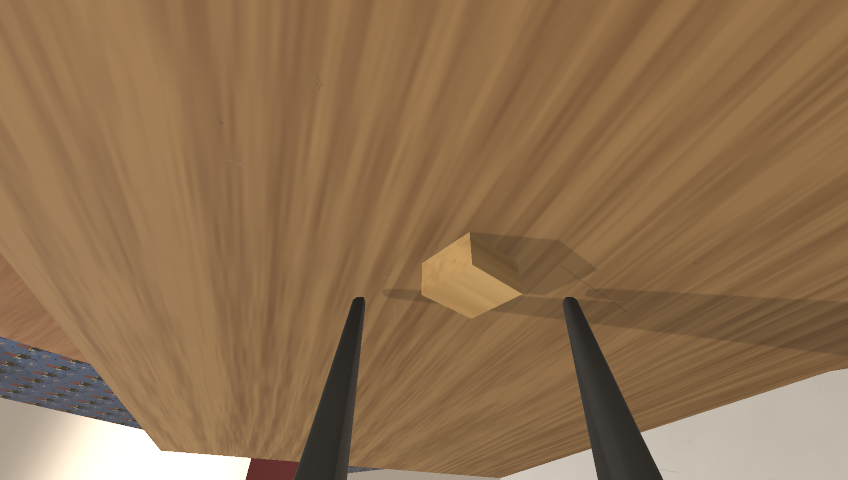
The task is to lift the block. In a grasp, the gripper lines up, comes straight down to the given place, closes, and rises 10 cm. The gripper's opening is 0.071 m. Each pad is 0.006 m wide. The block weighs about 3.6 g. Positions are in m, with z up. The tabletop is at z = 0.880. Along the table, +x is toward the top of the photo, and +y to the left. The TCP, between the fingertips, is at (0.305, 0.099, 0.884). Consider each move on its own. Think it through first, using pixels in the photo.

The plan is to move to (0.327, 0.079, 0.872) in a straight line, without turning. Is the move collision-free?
Path of the gripper's tip: (463, 300) to (525, 235)
Height above the table: 0.004 m to -0.008 m
After 0.012 m, a finger hits the table at (586, 280).
Answer: No.

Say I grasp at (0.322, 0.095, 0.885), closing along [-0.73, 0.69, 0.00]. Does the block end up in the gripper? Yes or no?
Open fingertips: (406, 312) and (580, 220)
Their height above the table: 0.005 m
Way in: clear.
The fingers overlap it by 0.007 m from their tips.
Width at the pads: 0.021 m
Once gripped, the pads press on it head-on.
Weight: about 3.6 g
Center of mass: (470, 278), 0.002 m horizontally from the middle of where it's gripped
The pads can hold that.
Answer: Yes
